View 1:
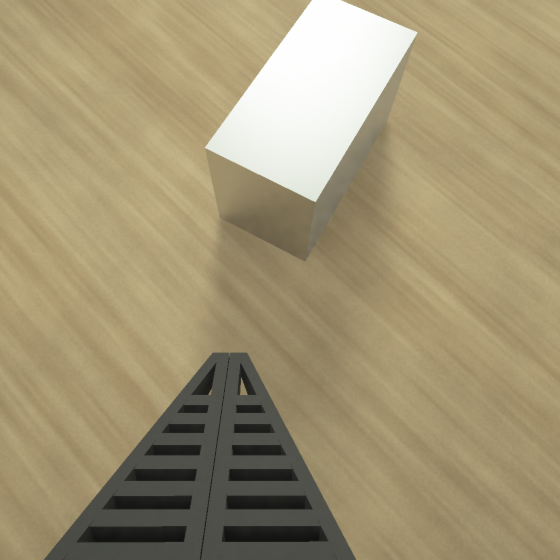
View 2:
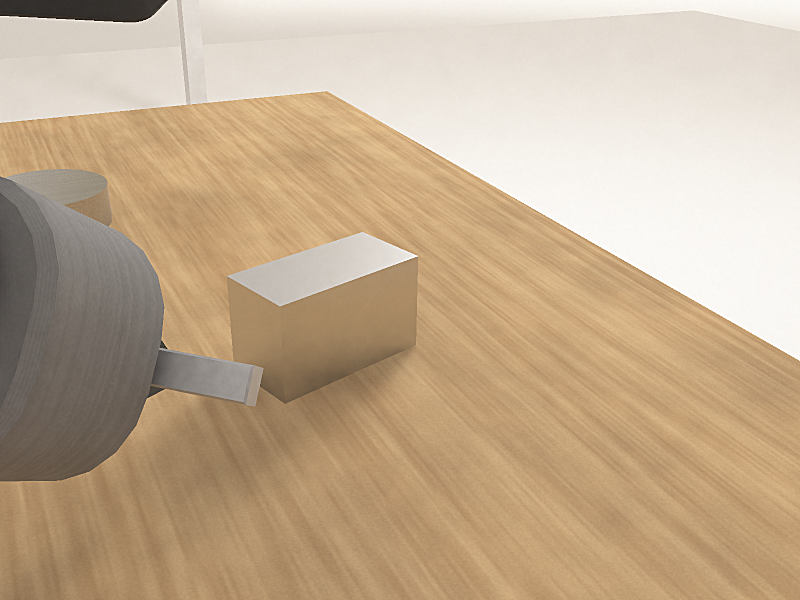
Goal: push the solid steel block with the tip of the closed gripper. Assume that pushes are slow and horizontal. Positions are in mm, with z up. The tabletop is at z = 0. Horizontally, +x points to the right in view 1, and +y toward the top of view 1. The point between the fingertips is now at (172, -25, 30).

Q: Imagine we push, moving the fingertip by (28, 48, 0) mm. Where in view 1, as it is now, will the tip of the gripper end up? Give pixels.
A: (338, 185)

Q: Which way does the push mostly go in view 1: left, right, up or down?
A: up

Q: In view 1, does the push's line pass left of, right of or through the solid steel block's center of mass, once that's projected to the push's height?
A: Right of it

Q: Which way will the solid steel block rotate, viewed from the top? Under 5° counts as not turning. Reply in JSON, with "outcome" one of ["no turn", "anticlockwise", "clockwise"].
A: {"outcome": "anticlockwise"}

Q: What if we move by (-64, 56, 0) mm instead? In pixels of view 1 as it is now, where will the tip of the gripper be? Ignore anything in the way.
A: (8, 158)

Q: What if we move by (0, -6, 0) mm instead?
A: (229, 383)

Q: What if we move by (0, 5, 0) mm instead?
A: (230, 339)
